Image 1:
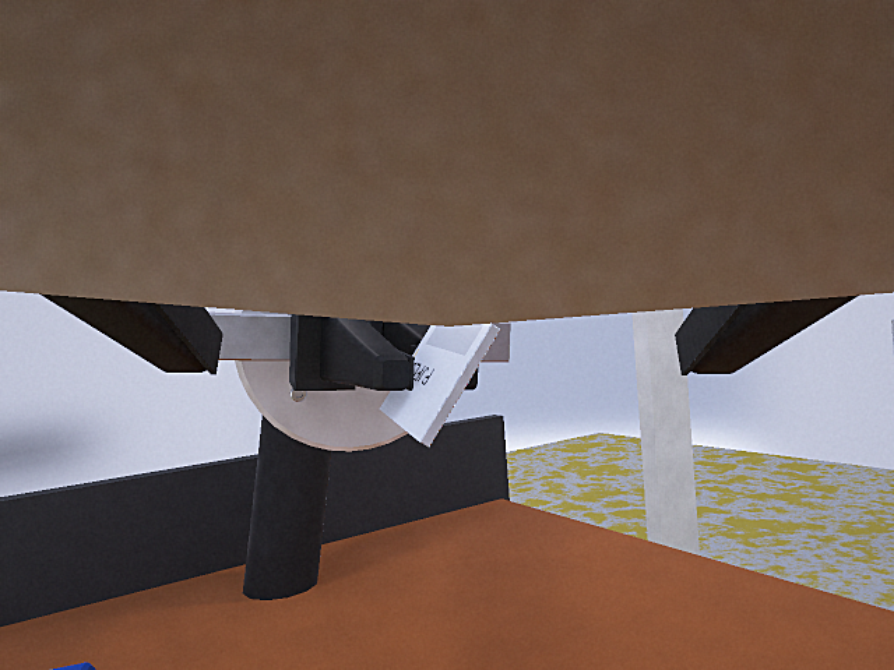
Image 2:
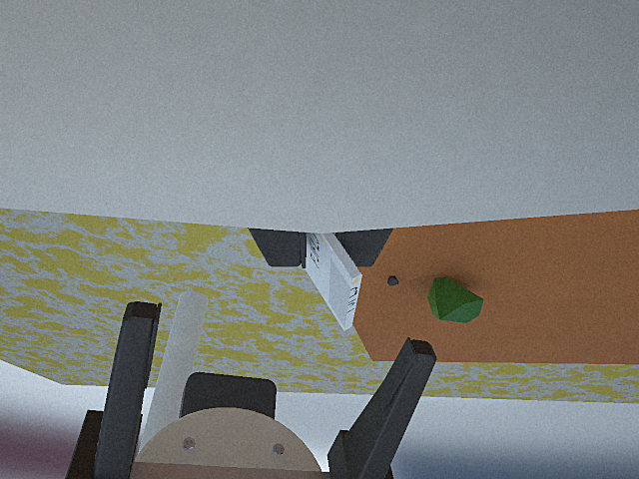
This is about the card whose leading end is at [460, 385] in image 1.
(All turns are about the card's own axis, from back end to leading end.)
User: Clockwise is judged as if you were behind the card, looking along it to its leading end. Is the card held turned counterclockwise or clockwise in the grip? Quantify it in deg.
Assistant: 30.8° counterclockwise

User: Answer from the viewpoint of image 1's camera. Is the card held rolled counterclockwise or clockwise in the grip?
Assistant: Clockwise

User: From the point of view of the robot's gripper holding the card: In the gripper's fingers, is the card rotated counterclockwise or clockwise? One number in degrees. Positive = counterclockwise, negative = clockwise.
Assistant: 30.8
